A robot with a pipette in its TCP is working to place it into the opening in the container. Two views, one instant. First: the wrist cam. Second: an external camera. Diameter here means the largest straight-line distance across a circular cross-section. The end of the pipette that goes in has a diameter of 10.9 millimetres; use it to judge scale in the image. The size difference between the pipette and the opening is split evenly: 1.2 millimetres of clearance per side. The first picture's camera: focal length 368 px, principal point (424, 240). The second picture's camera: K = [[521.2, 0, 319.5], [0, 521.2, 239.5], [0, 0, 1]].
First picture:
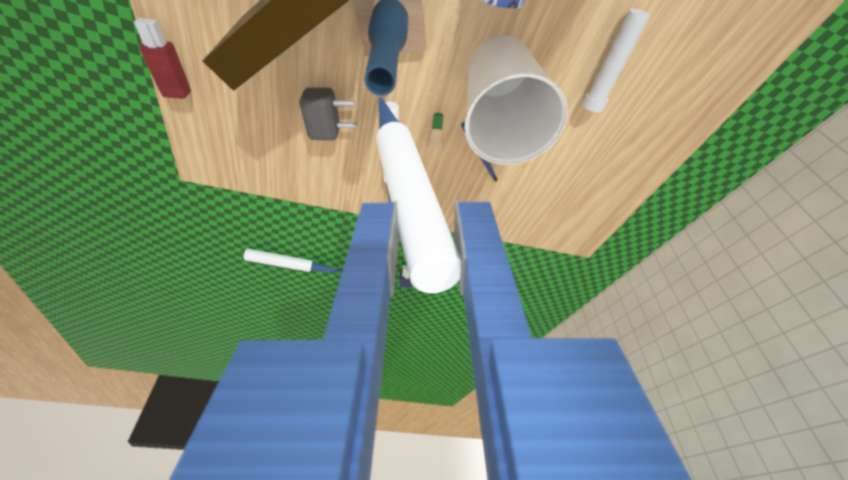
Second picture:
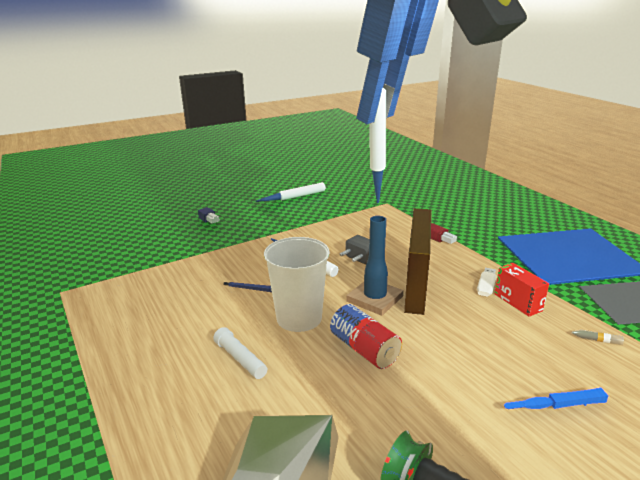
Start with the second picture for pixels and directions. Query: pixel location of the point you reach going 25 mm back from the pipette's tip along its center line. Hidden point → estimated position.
(377, 180)
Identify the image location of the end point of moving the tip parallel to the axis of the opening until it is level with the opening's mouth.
(377, 219)
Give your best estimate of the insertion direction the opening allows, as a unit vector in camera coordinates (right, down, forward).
[0.01, 0.89, 0.46]
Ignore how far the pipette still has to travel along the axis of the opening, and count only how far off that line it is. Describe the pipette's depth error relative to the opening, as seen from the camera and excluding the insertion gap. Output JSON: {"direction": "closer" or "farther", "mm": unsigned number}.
{"direction": "closer", "mm": 1.1}
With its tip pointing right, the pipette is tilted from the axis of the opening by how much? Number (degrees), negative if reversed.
2
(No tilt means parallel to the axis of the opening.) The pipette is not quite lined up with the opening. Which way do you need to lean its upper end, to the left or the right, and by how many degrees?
To the right, 2°
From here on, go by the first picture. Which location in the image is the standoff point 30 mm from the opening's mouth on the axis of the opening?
(375, 112)
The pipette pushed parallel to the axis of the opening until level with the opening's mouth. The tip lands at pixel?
(383, 81)
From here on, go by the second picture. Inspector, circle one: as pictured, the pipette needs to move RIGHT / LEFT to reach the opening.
Right
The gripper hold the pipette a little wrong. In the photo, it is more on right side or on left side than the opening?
Left side
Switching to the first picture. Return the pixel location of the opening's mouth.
(380, 80)
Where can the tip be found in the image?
(380, 99)
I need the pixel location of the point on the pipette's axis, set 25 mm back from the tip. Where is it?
(388, 122)
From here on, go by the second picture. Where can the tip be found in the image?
(377, 202)
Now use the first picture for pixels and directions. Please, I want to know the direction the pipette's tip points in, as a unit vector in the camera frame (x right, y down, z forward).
[-0.21, -0.66, 0.72]
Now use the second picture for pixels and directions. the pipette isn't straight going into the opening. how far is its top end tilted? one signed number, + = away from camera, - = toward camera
-13°
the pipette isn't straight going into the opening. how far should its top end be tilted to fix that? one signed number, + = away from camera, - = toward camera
+13°
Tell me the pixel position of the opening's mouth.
(378, 219)
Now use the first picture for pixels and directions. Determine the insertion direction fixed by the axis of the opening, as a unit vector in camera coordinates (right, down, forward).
[0.00, -0.76, 0.66]
